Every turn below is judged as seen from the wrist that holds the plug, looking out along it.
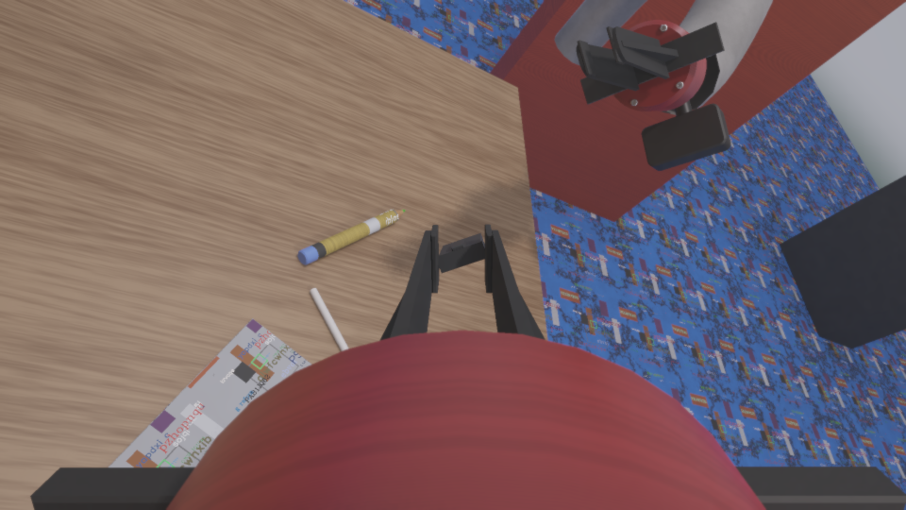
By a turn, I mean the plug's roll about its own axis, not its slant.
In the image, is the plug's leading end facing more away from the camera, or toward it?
Away
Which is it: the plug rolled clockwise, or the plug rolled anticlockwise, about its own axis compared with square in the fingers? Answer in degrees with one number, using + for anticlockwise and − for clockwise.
19
